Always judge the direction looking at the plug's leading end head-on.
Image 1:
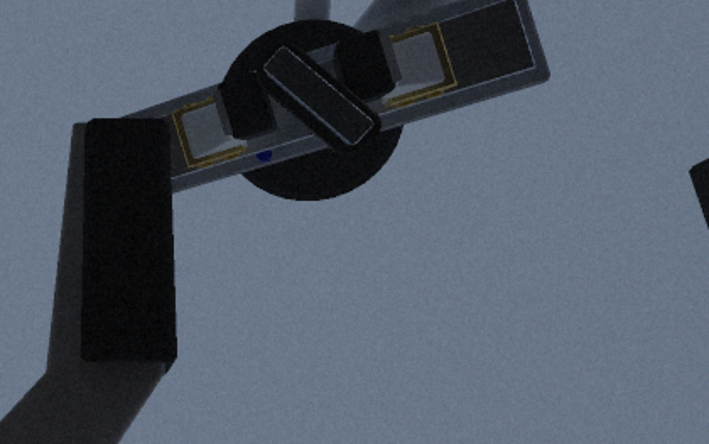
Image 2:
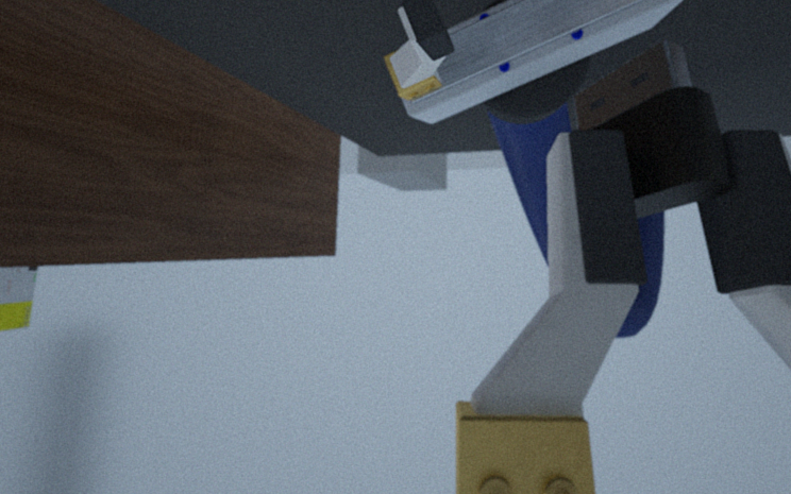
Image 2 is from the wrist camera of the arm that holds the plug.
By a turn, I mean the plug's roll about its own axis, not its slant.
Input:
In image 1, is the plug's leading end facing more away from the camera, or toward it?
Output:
toward
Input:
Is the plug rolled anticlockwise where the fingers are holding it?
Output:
yes
